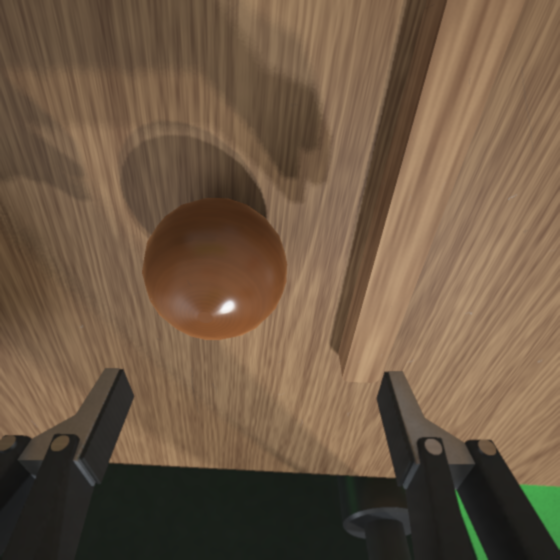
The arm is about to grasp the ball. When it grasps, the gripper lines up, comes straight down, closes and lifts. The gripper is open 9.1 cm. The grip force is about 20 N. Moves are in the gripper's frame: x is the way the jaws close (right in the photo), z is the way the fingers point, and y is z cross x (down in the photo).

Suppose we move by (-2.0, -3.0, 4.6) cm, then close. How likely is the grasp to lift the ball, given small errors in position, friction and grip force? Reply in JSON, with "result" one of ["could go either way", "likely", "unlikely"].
{"result": "could go either way"}
